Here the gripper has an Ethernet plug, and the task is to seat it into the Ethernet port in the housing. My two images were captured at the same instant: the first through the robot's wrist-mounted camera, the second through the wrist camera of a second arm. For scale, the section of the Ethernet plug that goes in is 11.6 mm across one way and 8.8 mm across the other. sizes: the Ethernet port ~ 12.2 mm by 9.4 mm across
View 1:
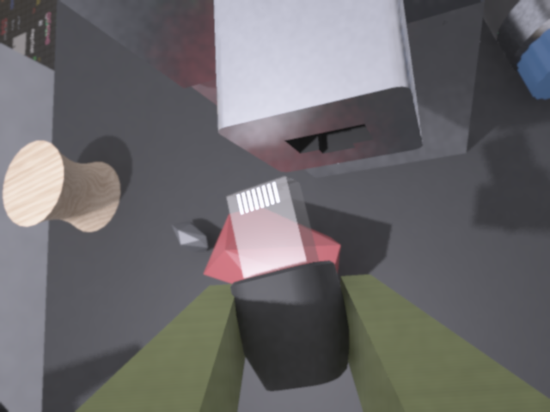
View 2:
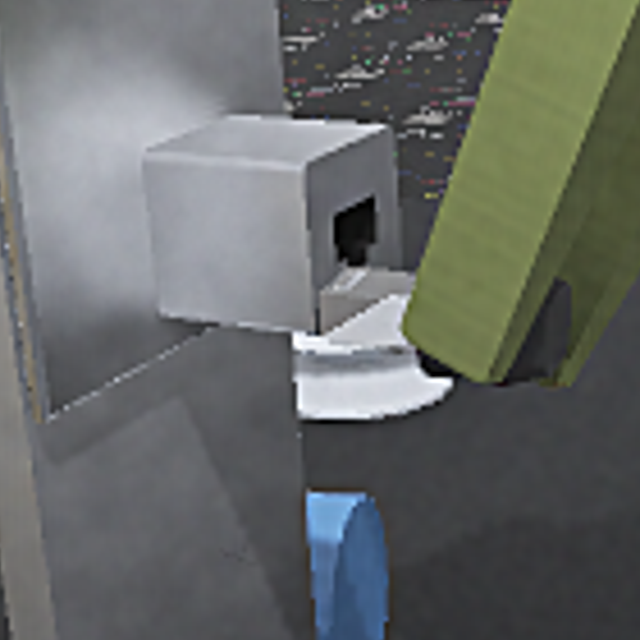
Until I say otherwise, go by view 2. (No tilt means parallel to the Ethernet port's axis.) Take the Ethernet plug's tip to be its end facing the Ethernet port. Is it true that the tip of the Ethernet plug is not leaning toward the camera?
No

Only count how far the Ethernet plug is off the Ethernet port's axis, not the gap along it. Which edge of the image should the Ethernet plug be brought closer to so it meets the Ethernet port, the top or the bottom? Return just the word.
top

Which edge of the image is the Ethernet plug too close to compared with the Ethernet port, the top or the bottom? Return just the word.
bottom

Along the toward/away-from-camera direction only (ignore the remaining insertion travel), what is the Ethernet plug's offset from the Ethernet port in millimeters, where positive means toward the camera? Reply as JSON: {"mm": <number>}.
{"mm": 11.5}

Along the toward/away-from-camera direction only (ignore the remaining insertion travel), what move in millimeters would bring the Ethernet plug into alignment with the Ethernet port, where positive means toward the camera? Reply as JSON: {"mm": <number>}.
{"mm": -11.5}
